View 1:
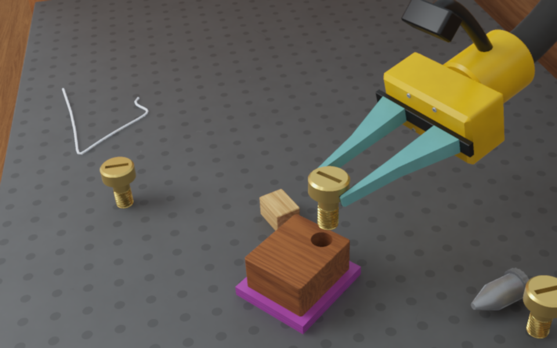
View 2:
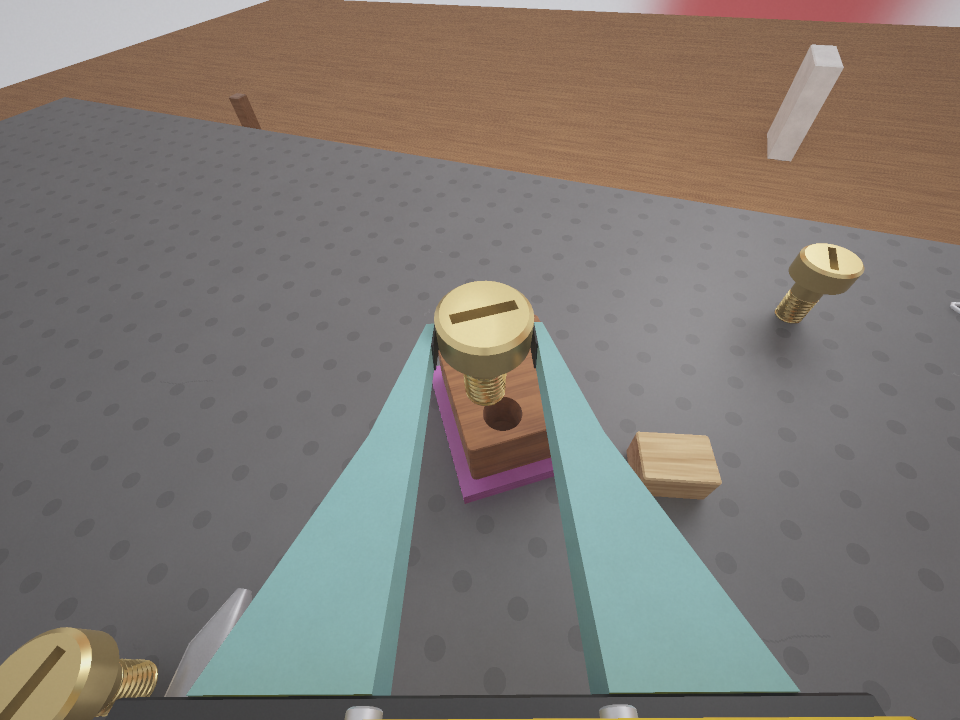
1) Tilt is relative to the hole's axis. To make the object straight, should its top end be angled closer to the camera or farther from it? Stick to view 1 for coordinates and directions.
It should be angled closer to the camera.
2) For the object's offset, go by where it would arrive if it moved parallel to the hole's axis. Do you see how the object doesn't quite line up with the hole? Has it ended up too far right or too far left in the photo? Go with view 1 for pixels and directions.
It's ended up too far right.
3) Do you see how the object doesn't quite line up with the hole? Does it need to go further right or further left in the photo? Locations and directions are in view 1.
It needs to go further left.
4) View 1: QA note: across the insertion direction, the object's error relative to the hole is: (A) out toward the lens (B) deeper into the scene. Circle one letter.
A
